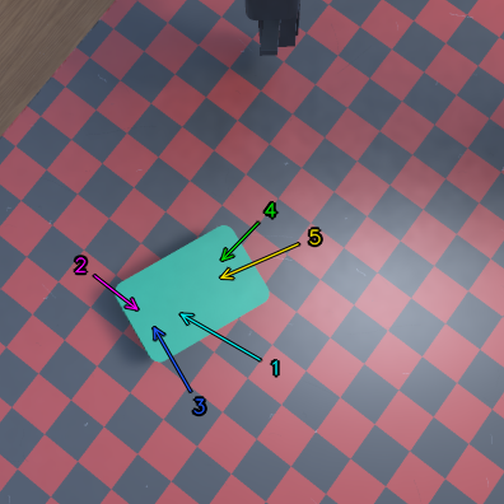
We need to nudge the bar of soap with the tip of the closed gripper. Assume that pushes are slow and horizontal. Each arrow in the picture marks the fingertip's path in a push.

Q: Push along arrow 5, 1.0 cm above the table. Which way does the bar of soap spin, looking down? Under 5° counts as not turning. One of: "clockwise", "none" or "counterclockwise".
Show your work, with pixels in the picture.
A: The push goes from [298, 244] to [221, 277].
In the picture, it goes mostly left.
The center of mass is at [189, 293].
The push's line passes through the center of mass.
Pushing left, through the center of mass, slides it with almost no turn.
Answer: none
